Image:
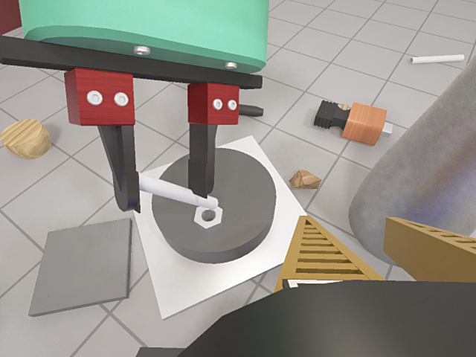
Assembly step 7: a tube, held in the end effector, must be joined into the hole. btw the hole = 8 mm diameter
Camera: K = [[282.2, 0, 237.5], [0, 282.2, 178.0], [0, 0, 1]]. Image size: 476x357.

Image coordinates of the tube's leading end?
[213, 203]

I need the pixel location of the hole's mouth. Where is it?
[208, 214]

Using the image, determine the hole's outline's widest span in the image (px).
14

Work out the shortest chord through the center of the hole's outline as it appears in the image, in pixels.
12

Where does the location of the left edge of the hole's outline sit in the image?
[201, 216]

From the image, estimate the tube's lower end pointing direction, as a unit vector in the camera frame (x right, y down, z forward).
[0.48, 0.24, 0.84]

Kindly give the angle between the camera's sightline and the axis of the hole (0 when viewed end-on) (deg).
31

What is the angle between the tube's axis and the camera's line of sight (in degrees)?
35

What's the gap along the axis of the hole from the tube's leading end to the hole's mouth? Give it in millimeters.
12.8 mm

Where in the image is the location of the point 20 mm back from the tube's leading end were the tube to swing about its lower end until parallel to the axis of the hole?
[209, 181]

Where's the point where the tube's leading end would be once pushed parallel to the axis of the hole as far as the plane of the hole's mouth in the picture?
[215, 215]

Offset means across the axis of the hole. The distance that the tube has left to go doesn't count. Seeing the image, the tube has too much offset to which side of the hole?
The right

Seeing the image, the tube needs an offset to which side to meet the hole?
The left

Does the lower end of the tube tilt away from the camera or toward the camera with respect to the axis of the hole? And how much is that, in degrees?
14° away

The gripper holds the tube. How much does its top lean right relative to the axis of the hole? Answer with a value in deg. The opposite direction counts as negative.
-31

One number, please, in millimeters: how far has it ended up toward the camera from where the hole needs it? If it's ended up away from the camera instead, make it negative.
+1.3 mm
